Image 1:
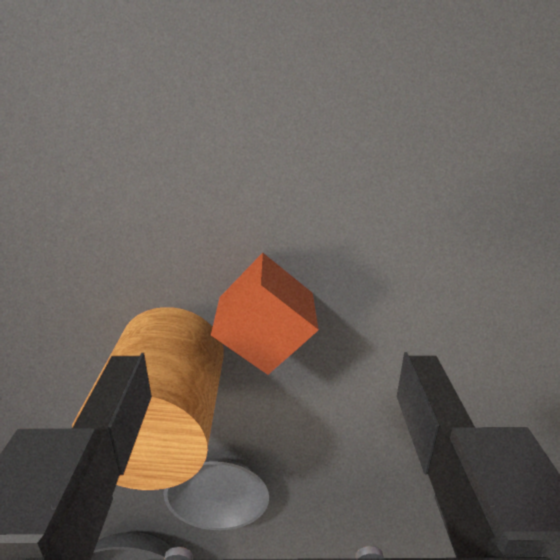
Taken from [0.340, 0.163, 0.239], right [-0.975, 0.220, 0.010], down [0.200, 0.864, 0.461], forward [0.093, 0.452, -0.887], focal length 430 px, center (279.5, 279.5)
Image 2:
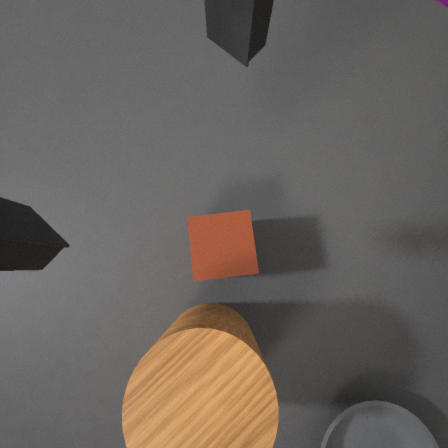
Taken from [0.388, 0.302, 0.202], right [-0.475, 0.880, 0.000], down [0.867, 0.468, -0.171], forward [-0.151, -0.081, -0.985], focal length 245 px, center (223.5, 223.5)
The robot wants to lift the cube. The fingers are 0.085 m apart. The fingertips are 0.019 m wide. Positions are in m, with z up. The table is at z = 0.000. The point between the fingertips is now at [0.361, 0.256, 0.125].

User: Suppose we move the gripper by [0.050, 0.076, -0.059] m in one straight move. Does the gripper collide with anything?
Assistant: Yes

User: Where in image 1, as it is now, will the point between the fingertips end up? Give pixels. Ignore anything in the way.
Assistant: [217, 425]

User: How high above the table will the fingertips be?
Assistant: 0.066 m

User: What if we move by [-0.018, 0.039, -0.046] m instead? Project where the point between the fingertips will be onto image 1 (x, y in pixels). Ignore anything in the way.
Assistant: [330, 367]

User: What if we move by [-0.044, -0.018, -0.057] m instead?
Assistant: [365, 236]
